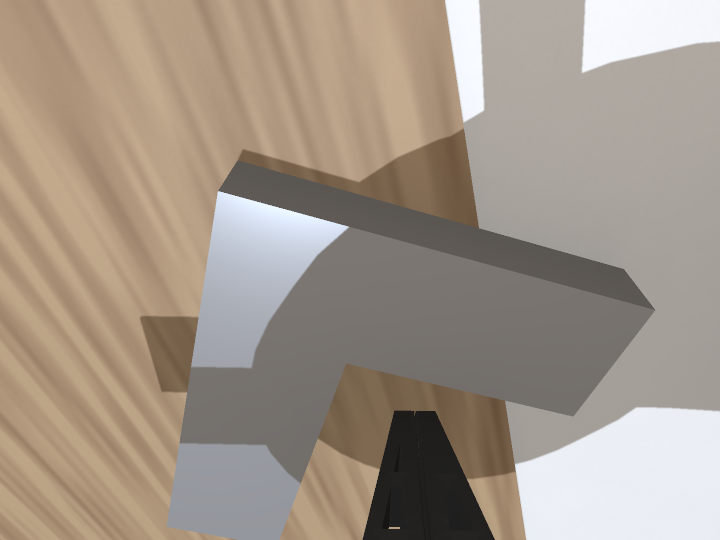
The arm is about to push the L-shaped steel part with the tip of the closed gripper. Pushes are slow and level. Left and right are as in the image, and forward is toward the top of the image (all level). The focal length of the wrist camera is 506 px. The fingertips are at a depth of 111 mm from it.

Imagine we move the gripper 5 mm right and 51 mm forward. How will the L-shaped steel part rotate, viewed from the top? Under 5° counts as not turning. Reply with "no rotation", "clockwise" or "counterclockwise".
counterclockwise

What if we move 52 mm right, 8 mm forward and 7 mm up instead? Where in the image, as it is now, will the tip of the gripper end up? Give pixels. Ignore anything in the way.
[682, 427]

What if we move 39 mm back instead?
[405, 525]

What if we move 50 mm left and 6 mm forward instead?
[180, 398]
